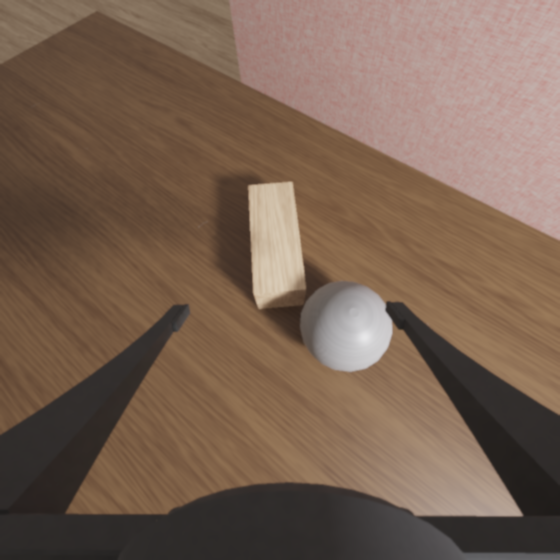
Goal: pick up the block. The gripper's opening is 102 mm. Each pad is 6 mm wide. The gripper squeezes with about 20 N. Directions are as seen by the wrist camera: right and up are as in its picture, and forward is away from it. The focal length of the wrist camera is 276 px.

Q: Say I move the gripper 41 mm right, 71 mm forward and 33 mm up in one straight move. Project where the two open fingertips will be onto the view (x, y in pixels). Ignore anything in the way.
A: (271, 257) and (403, 255)

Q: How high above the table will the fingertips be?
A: 55 mm

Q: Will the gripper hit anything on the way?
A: No.

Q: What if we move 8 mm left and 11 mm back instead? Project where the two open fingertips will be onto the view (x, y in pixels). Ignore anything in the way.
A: (166, 310) and (378, 308)

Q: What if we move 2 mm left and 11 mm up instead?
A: (186, 287) and (381, 284)
